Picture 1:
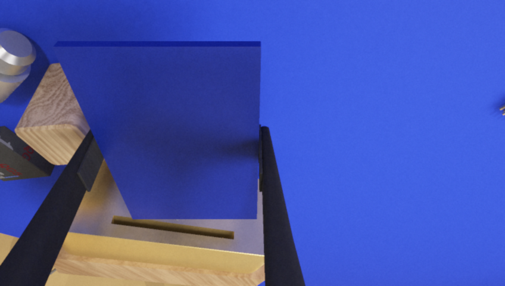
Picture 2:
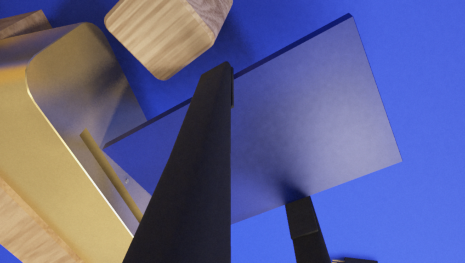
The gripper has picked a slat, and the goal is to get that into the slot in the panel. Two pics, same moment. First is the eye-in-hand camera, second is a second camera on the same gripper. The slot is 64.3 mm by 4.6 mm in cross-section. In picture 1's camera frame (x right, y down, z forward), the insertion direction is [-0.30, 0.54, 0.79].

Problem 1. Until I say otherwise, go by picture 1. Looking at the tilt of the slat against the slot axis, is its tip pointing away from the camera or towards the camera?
towards
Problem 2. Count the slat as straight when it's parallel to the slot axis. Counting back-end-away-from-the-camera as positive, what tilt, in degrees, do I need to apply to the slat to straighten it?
-6 degrees
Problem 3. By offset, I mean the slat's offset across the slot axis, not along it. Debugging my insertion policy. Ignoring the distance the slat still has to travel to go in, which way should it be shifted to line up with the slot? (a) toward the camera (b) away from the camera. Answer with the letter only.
a
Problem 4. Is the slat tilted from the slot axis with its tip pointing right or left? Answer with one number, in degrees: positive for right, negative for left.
19
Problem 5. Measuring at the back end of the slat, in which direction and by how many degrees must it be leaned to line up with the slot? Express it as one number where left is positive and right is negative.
-19°
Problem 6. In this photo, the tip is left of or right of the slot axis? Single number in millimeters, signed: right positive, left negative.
7
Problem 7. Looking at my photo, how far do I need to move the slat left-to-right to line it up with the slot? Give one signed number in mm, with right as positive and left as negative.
-7 mm
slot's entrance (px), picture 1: (175, 227)
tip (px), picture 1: (195, 216)
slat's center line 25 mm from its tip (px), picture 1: (188, 186)
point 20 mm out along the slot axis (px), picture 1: (180, 213)
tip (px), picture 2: (155, 195)
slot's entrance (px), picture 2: (121, 190)
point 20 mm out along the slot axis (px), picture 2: (164, 188)
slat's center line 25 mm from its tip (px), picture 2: (203, 174)
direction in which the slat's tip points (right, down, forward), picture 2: [-0.86, 0.41, 0.30]
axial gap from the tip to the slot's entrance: 11 mm
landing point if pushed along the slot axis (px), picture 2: (133, 196)
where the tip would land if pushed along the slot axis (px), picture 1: (191, 223)
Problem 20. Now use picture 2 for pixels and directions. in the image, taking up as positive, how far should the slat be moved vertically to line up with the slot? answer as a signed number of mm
+3 mm
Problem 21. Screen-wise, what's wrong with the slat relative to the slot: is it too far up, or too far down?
It's too far down on the screen.
